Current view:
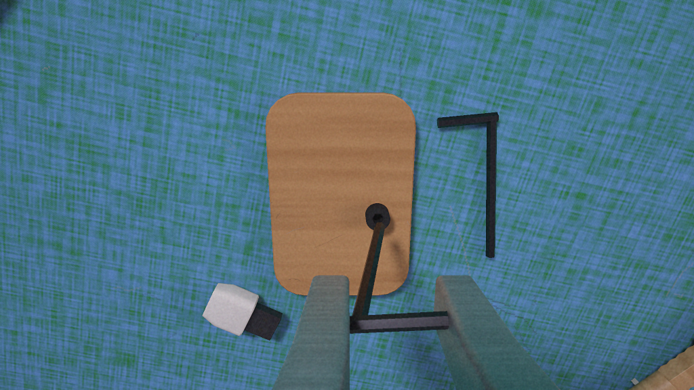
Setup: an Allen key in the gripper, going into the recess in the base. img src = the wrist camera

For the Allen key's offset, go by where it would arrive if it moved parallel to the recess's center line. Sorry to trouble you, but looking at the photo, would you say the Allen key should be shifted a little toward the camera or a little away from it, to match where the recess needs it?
away
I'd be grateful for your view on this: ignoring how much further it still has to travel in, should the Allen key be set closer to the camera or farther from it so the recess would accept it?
farther
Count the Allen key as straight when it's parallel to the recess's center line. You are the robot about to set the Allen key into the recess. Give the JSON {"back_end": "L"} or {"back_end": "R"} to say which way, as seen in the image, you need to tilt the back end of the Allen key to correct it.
{"back_end": "R"}
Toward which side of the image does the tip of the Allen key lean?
Right
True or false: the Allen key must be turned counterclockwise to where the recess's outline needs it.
False
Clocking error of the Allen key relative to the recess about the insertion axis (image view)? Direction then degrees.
CCW 9.7 deg
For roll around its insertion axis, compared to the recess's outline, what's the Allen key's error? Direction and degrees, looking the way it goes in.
Counterclockwise 9.7°
